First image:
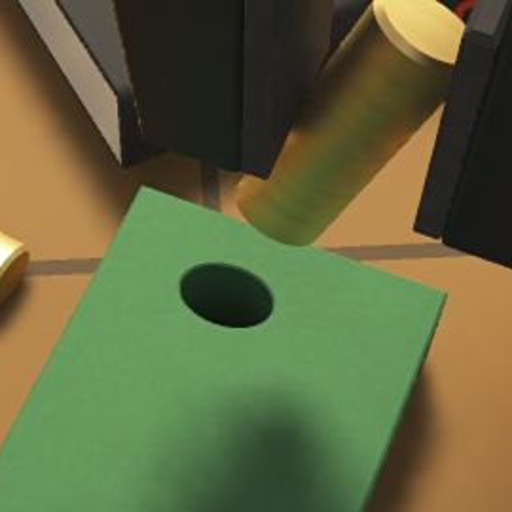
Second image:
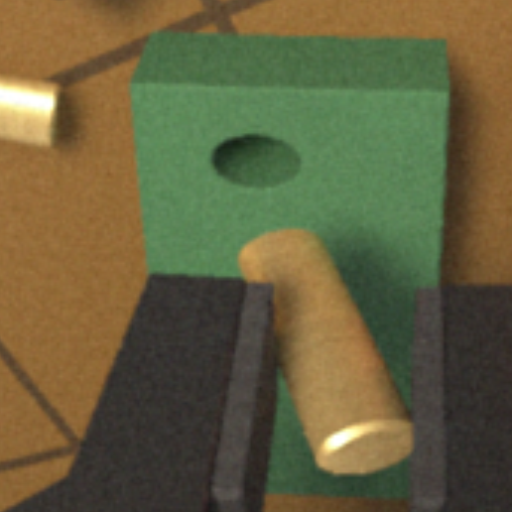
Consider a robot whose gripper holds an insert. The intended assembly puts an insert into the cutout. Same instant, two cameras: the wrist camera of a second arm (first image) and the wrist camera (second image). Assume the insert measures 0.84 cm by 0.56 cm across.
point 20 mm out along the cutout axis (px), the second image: [231, 278]
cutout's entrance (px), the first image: [226, 295]
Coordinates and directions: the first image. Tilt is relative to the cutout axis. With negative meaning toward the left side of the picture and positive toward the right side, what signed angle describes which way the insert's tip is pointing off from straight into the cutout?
-19°
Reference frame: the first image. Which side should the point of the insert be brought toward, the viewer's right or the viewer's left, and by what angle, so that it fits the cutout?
The viewer's right, 19°
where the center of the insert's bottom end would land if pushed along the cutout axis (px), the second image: [294, 164]
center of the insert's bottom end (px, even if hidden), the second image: [280, 250]
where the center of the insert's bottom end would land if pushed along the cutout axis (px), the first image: [265, 309]
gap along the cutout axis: 15.4 mm
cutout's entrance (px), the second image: [255, 163]
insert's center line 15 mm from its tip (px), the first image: [349, 124]
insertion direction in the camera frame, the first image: [-0.03, 0.43, 0.90]
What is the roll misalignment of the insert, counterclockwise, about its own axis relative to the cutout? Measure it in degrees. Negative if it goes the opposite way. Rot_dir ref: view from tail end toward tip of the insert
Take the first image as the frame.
0
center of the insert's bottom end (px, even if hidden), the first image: [275, 214]
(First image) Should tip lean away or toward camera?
toward
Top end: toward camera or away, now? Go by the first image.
toward
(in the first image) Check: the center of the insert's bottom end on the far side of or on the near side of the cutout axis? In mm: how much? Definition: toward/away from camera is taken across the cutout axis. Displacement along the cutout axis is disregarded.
near side, 1.3 mm
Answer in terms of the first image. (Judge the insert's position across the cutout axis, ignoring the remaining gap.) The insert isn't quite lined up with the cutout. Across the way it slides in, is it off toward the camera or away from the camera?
toward
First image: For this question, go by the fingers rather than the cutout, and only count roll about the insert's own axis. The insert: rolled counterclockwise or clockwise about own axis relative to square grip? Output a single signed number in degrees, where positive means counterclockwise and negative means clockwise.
0
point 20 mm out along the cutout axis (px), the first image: [234, 165]
